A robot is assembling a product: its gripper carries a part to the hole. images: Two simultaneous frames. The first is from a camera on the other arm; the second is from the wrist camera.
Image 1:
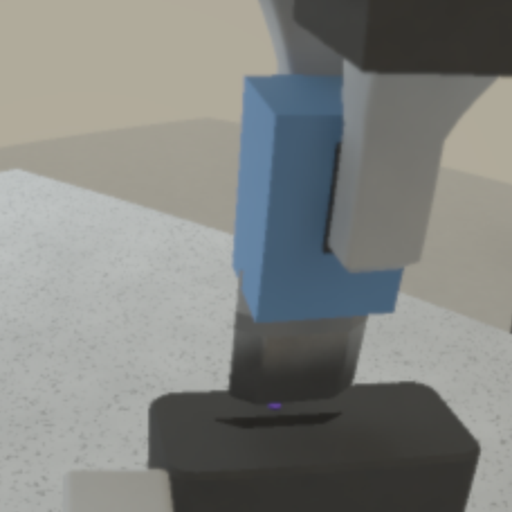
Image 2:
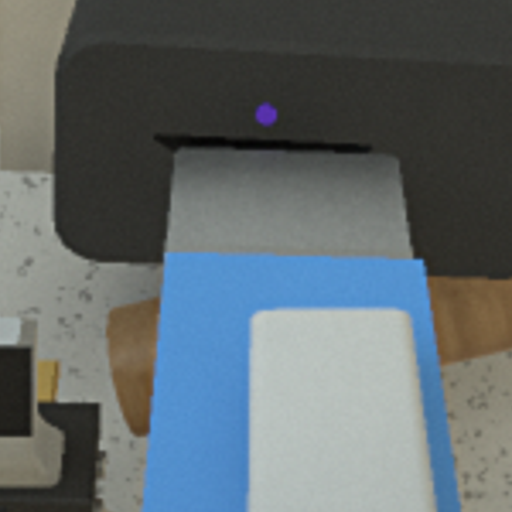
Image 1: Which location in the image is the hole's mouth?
[281, 420]

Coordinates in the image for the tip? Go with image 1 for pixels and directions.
[293, 396]

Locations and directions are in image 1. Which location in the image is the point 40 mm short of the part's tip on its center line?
[328, 163]

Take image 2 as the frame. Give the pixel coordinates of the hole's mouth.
[262, 154]

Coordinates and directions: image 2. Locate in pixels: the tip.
[286, 162]

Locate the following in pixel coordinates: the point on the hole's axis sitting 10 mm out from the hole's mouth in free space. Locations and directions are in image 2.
[266, 203]

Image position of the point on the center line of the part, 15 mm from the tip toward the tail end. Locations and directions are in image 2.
[288, 273]

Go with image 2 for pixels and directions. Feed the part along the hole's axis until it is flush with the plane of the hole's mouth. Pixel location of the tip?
[284, 145]

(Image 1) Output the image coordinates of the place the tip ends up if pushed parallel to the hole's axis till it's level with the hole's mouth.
[291, 416]

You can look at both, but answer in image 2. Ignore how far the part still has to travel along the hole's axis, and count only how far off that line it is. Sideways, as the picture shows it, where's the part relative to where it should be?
Too far right

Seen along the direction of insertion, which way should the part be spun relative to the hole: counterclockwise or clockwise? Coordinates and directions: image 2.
It should be spun clockwise.

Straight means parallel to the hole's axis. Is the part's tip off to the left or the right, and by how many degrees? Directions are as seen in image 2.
The right, 3°

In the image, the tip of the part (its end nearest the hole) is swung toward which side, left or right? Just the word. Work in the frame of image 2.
right

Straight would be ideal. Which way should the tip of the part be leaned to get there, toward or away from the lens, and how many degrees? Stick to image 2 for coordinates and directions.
Away from the lens, 12°

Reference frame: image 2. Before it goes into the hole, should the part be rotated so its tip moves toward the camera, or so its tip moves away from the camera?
It should be rotated so its tip moves away from the camera.

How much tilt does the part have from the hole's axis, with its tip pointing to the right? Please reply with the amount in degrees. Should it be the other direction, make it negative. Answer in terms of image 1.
-3

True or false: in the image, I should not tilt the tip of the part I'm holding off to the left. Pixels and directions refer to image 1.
True

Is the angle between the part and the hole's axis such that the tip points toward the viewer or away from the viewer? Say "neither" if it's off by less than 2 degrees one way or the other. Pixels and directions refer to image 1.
away

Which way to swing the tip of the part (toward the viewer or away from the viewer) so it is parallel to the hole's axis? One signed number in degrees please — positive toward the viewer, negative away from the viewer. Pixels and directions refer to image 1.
12
